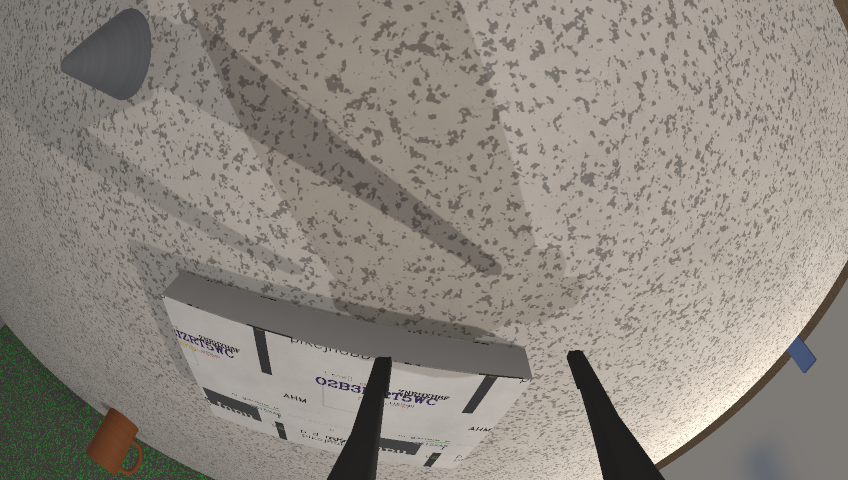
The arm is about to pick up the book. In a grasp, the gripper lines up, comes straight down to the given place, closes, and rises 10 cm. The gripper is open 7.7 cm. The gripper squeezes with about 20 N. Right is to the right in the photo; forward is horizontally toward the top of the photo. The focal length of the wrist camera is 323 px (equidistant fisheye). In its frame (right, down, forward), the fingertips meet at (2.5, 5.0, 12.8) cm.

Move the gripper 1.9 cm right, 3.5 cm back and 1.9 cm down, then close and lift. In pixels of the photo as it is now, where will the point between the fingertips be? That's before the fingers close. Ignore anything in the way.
(505, 370)

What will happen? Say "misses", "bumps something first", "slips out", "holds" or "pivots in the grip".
bumps something first

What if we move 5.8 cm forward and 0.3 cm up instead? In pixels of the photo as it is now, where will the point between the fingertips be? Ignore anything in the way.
(505, 245)

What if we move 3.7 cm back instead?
(473, 403)

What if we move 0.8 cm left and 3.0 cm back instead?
(458, 396)
